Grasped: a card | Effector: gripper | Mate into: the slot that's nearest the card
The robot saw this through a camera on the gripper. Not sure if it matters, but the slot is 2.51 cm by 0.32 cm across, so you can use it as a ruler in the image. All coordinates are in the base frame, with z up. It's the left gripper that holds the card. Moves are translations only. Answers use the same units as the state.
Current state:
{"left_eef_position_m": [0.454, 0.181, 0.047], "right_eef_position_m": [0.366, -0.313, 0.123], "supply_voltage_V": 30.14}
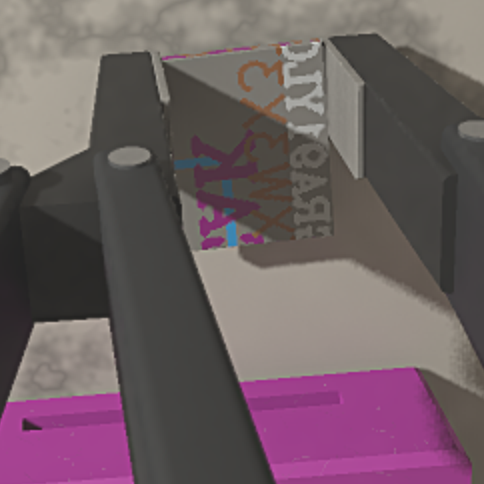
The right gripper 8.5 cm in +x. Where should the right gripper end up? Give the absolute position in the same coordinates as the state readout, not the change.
[0.451, -0.313, 0.123]
